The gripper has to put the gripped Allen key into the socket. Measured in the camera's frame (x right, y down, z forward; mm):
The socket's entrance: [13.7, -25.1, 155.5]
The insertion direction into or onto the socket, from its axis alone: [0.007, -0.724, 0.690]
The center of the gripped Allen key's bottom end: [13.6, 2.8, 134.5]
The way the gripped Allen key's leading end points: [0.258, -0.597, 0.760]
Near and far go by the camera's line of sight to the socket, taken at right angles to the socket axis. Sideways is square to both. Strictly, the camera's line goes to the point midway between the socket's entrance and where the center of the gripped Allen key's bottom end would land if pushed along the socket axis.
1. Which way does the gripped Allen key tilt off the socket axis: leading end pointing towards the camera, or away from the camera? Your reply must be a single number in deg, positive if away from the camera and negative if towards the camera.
10.0
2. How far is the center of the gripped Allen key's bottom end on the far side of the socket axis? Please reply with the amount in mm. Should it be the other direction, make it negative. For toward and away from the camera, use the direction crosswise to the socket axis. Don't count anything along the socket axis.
4.0
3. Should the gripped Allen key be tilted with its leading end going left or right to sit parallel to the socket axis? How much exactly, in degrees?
left, 13.4°
